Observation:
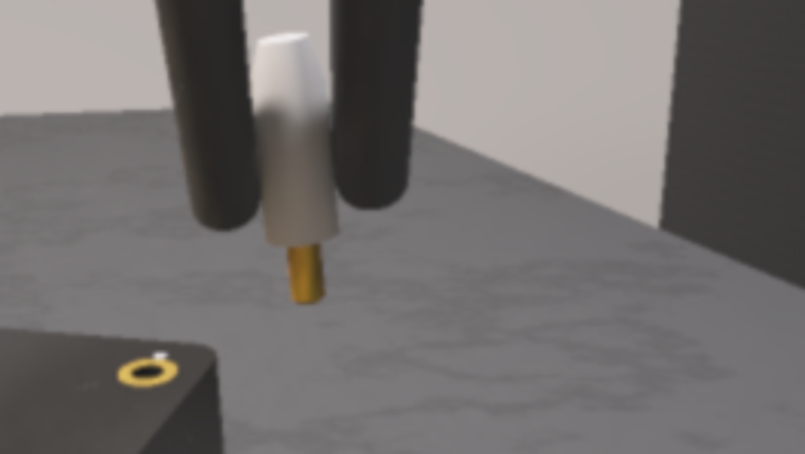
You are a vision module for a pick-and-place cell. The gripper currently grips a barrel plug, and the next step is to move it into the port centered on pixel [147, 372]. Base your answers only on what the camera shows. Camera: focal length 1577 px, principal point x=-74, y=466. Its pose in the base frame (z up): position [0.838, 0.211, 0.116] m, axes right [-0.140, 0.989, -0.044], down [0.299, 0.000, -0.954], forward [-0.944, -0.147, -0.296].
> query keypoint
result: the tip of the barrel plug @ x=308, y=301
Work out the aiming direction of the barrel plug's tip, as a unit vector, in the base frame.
[-0.09, 0.13, -0.99]

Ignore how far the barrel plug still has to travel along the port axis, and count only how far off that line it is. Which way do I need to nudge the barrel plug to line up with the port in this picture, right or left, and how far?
Left, 27.0 mm

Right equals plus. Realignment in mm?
-27.0 mm

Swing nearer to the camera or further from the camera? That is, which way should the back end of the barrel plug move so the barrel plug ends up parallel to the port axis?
nearer

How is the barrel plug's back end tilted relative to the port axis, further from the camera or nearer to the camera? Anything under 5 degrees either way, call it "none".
further

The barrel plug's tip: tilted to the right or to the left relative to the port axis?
right

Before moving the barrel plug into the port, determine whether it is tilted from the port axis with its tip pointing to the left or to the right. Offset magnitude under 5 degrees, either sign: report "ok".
ok

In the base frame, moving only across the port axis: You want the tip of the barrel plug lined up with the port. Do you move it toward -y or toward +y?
-y

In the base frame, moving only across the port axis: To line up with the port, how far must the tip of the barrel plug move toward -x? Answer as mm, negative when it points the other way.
-1.8

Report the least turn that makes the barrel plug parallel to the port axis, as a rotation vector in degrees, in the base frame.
[-2, 7, 1]

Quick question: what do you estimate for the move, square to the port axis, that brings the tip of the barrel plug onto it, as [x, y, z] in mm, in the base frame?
[1.8, -26.9, -2.7]

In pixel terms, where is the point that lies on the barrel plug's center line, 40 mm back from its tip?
x=284, y=54

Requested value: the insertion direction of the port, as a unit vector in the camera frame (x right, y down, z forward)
[0.16, 0.87, 0.47]

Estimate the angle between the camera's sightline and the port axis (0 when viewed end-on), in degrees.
64 degrees

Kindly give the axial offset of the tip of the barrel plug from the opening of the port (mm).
9.2 mm

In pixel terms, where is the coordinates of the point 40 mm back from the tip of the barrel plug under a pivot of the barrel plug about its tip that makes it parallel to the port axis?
x=297, y=58

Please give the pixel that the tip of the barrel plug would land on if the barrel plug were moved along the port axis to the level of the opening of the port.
x=311, y=352

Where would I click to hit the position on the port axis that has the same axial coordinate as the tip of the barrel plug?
x=142, y=322
